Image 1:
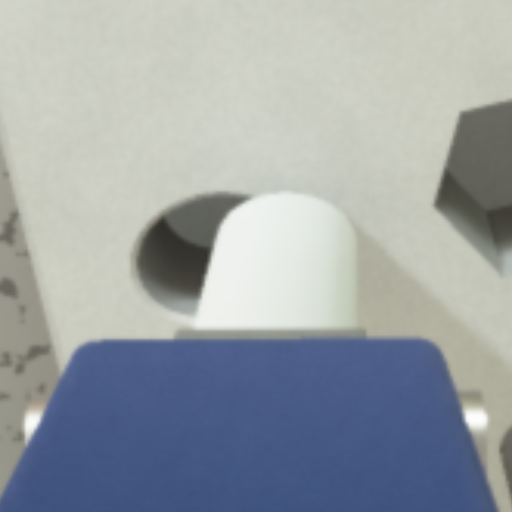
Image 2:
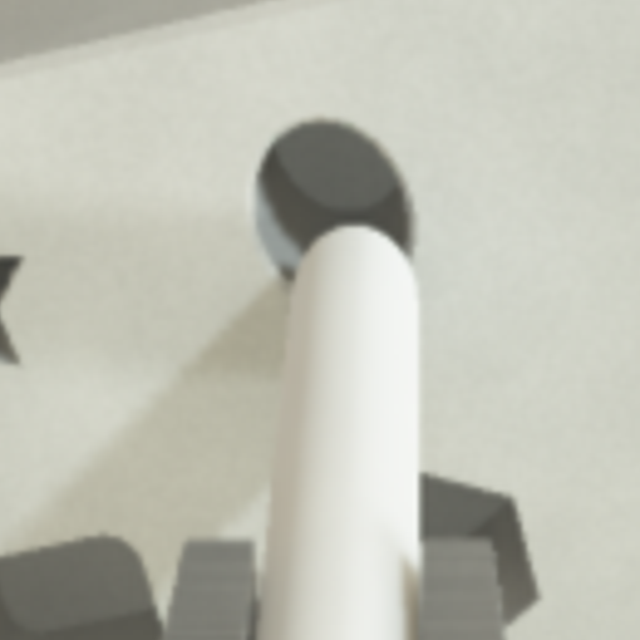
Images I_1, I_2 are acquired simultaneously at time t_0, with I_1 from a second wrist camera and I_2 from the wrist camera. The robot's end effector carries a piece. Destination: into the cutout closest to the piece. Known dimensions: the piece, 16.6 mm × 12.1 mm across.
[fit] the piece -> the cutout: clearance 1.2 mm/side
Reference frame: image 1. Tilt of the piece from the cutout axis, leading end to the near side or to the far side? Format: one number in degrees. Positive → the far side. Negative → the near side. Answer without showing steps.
1
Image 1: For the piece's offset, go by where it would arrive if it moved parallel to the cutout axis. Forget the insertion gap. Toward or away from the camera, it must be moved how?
Away from the camera
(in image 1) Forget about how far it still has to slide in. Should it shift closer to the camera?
No
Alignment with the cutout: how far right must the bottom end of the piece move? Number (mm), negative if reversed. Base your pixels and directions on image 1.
-8
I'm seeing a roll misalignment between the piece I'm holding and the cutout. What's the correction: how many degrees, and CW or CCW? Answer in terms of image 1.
14° CCW
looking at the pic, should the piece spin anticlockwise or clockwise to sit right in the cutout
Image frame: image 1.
anticlockwise
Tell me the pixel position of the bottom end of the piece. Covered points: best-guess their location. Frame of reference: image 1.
[286, 241]
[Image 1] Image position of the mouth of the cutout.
[213, 258]
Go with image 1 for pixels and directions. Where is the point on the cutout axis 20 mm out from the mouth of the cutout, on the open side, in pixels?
[197, 320]
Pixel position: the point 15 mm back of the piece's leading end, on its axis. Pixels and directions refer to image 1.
[281, 283]
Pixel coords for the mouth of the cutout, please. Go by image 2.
[330, 217]
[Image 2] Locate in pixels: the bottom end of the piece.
[354, 303]
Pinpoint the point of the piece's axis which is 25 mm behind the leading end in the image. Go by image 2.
[348, 417]
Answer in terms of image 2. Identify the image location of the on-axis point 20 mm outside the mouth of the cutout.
[322, 299]
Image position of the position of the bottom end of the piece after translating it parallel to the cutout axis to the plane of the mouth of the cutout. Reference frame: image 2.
[354, 302]
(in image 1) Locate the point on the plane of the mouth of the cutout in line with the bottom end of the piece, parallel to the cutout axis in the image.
[287, 240]
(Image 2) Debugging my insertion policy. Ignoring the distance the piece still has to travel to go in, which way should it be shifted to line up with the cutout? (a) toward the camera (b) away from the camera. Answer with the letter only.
a
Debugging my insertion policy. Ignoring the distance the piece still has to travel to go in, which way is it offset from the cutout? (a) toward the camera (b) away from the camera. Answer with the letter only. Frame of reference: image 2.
b
